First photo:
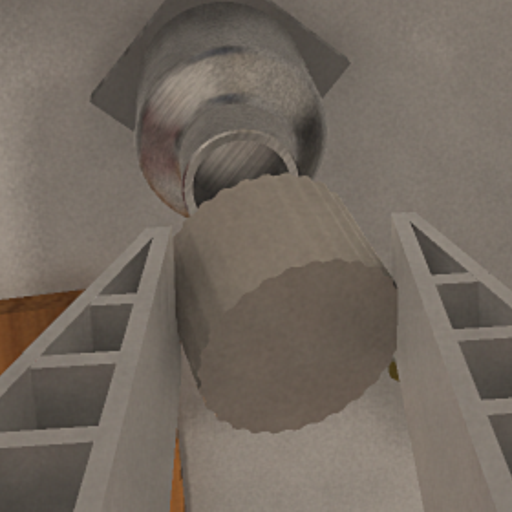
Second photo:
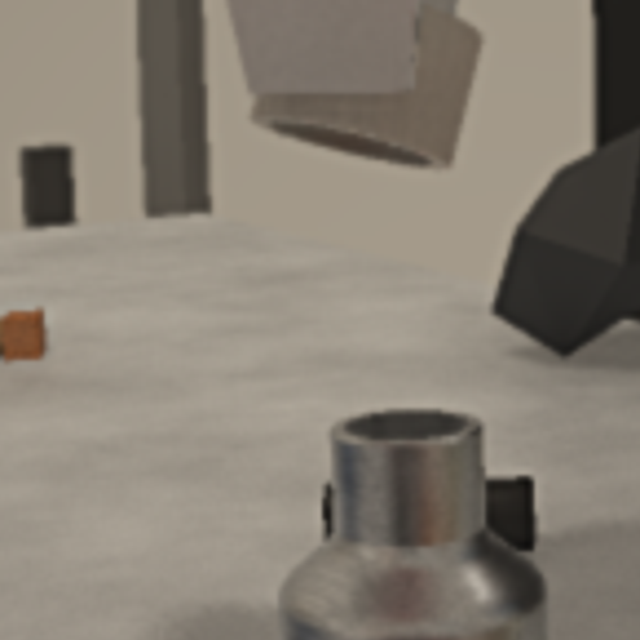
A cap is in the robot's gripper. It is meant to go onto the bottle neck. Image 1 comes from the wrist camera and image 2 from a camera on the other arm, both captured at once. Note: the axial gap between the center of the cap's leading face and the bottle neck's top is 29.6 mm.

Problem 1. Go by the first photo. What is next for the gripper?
Swing the cap's rear end 11 degrees to the left and 15 degrees toward the viewer, pivoting on its leading end. Move the cap 4.9 mm away from the viewer. Then guide it straight on.
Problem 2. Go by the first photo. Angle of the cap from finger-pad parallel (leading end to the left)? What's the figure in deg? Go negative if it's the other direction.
18
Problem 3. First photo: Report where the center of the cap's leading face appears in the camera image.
(259, 257)
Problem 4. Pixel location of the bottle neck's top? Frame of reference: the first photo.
(242, 186)
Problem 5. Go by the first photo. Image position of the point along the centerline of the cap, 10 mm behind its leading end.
(291, 321)
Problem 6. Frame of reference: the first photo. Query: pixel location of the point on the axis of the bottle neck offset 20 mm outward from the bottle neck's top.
(255, 256)
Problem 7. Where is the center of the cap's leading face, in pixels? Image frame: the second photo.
(350, 143)
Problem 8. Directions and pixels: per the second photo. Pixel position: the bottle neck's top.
(406, 425)
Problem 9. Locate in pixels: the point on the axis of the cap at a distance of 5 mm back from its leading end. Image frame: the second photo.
(361, 96)
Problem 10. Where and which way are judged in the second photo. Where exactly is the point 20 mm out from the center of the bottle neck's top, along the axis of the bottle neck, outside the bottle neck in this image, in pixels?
(400, 235)
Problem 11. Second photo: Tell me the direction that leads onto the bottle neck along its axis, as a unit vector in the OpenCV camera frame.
[0.02, 0.97, 0.25]
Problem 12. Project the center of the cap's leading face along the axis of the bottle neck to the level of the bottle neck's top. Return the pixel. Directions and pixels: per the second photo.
(360, 425)
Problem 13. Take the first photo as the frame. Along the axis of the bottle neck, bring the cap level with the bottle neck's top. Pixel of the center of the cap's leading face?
(238, 153)
